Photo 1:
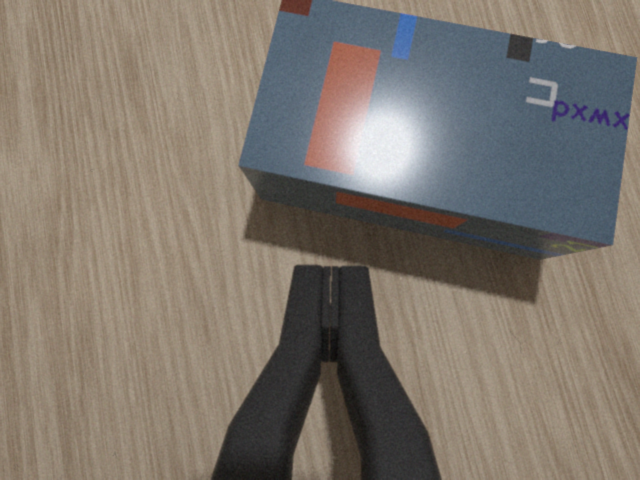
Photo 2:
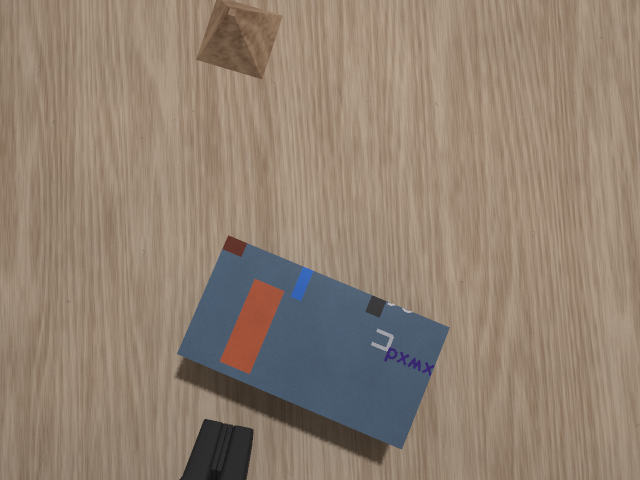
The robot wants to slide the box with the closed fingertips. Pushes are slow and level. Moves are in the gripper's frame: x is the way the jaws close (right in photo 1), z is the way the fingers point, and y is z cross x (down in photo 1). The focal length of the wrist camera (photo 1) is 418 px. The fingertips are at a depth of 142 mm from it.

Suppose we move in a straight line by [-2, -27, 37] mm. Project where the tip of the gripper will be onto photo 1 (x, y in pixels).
[327, 155]

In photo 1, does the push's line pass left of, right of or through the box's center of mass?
Left of it

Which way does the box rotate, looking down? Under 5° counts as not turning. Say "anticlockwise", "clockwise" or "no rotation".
clockwise
